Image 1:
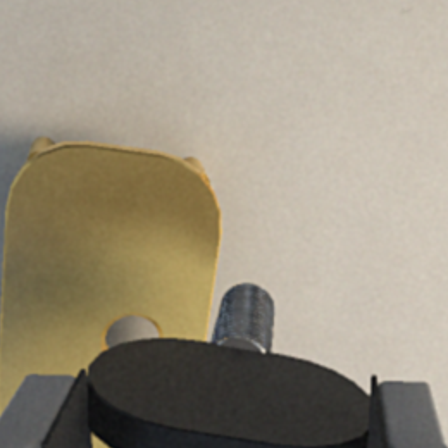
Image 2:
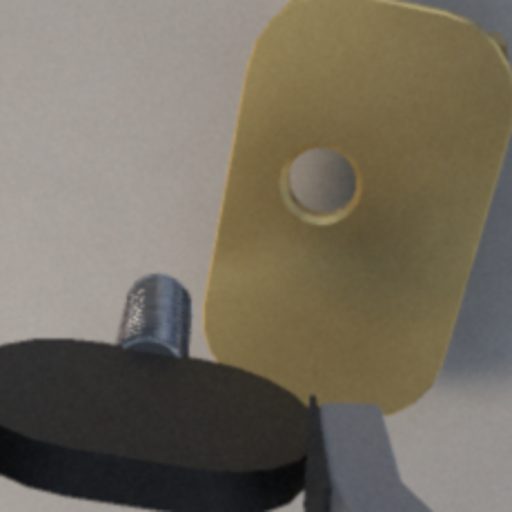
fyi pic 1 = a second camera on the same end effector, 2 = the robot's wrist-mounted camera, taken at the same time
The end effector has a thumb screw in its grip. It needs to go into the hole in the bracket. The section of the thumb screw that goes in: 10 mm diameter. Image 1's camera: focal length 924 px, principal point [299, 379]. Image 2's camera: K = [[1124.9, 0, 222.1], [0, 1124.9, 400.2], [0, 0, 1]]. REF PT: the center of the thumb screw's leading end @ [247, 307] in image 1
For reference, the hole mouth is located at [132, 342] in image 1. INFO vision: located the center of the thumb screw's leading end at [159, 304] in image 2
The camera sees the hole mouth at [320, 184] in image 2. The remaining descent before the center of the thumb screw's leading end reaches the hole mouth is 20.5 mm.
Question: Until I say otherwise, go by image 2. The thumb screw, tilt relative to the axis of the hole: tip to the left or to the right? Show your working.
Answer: Tip at [159, 304]
50 mm back along its center line: [132, 471]
If it were straight, that would be at [36, 463]
The difference has a component of 92.7 px to the right
At about 9.07 px/mm, that's 92.7 / 9.07 = 10.2 mm
Its back end leans asin(10.2 / 50) = 12° that way, so its tip points to the left
So: left

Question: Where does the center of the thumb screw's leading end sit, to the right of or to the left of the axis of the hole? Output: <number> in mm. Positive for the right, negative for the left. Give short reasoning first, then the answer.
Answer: Tip at [159, 304], hole at [320, 184]
Gap along the axis ≈ 20.5 mm
Pushed straight in, it lands at [192, 261]
Its miss has a component of 127.7 px to the left
Scale that way ≈ 6.26 px/mm
Offset = 127.7 / 6.26 = 20.4 mm
So: -20.4

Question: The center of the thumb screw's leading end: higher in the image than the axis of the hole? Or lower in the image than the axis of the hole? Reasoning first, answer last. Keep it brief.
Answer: Tip at [159, 304], hole at [320, 184]
Gap along the axis ≈ 20.5 mm
Pushed straight in, it lands at [192, 261]
Its miss has a component of 84.7 px toward the bottom of the picture
Scale that way ≈ 6.18 px/mm
Offset = 84.7 / 6.18 = 13.7 mm
So: lower

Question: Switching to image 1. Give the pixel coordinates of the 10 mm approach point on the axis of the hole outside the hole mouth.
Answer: [134, 363]

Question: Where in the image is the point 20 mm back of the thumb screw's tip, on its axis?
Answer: [240, 353]

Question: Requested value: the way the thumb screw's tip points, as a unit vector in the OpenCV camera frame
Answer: [0.01, -0.43, 0.90]

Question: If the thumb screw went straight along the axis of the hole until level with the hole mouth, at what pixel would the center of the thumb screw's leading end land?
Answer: [231, 270]
